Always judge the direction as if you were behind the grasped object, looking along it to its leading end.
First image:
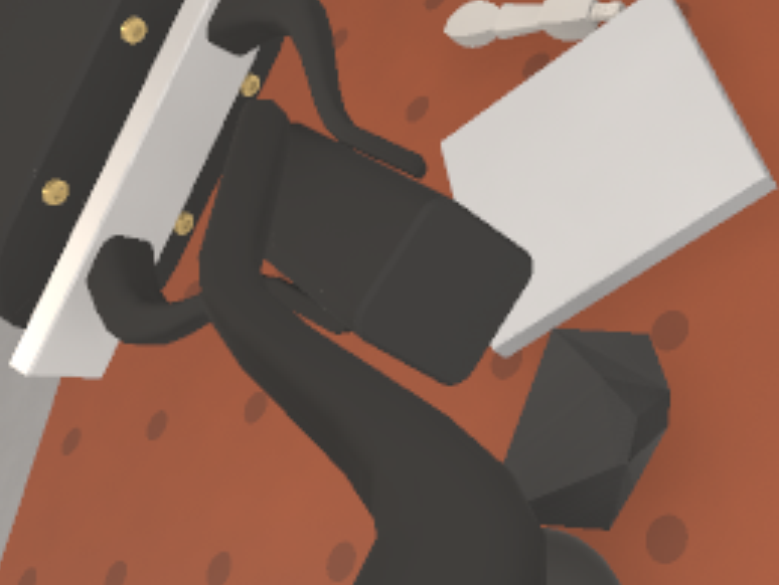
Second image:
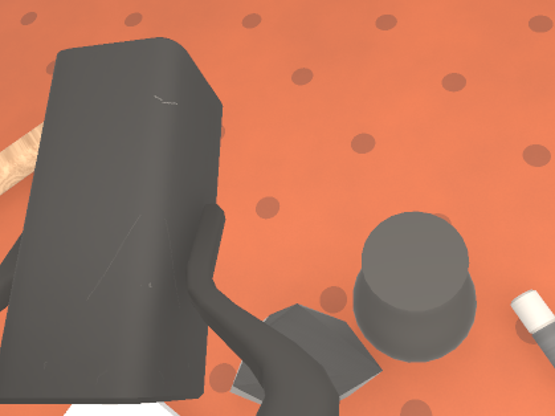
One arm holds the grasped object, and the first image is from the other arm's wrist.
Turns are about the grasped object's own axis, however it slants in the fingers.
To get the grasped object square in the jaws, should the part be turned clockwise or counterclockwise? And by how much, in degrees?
Clockwise, 9 degrees
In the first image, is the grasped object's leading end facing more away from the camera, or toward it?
Toward
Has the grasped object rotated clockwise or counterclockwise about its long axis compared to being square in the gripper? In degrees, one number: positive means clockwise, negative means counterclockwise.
-9
